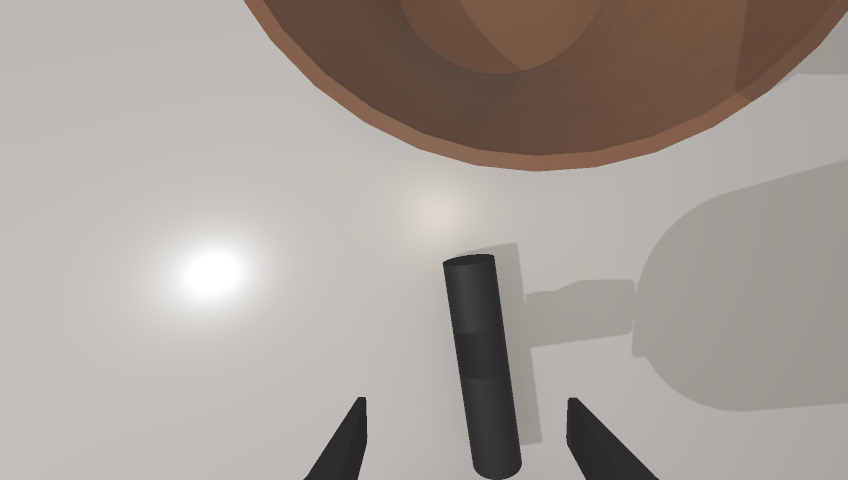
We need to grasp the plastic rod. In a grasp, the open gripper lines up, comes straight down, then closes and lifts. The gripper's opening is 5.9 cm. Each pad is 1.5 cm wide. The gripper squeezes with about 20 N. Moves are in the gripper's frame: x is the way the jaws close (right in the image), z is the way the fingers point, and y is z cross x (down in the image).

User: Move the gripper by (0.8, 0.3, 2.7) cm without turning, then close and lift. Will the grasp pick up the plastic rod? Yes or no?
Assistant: No

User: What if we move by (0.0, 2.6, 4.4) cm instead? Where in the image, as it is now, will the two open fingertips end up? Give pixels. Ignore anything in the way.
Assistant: (385, 416) and (528, 417)

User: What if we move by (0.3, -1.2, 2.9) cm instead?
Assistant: (387, 343) and (549, 343)

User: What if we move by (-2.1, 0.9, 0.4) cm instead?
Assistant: (302, 436) and (492, 437)
